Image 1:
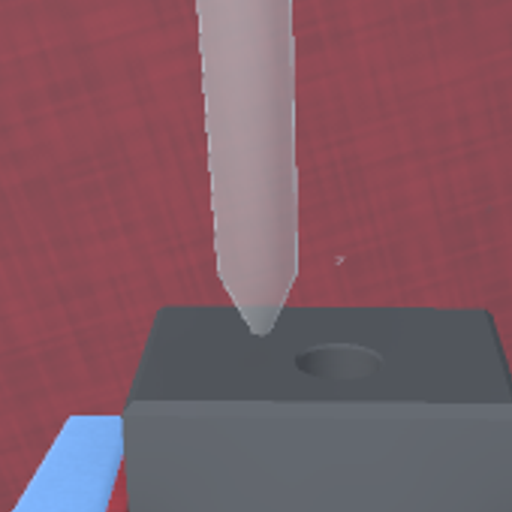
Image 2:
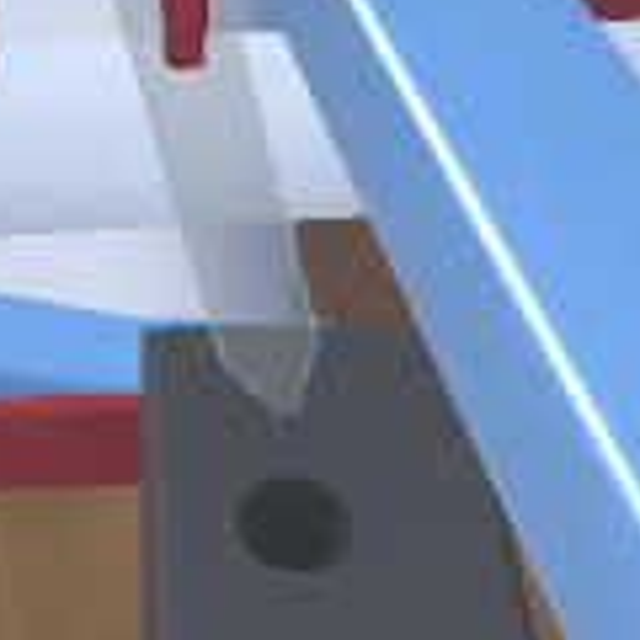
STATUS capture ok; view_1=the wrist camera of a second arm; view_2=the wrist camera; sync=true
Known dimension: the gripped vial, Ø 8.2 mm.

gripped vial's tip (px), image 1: (260, 329)
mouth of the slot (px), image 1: (339, 360)
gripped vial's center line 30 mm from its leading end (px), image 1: (247, 50)
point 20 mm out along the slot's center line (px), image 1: (342, 174)
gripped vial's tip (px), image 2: (286, 406)
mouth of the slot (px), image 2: (295, 520)
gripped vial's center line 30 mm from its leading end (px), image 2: (207, 127)
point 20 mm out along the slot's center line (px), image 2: (305, 335)
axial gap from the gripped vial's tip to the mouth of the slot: 3.5 mm
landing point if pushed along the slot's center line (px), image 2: (285, 436)
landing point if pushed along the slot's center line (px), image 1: (261, 360)
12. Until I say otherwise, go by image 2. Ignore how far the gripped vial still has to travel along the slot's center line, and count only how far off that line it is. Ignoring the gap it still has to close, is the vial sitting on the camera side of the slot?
No
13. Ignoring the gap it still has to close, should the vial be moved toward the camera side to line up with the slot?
Yes
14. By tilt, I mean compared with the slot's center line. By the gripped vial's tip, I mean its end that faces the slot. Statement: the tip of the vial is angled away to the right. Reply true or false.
true
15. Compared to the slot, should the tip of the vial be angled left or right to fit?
Left.
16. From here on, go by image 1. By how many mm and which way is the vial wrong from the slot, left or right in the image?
8.3 mm left
